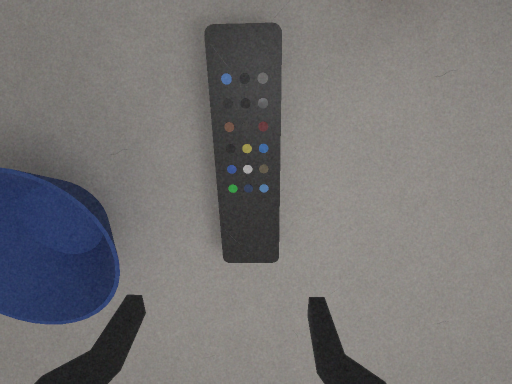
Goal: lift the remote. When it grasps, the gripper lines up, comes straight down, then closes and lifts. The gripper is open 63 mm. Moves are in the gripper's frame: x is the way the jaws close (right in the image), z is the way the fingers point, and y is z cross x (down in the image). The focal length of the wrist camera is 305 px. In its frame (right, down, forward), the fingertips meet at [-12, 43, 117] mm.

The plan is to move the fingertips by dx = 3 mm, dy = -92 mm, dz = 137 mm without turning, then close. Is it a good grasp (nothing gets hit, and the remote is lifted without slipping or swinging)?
Yes.

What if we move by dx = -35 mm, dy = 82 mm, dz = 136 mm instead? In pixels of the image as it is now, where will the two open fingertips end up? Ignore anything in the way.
[173, 256] and [243, 256]

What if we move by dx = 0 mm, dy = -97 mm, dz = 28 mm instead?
[125, 20] and [316, 19]
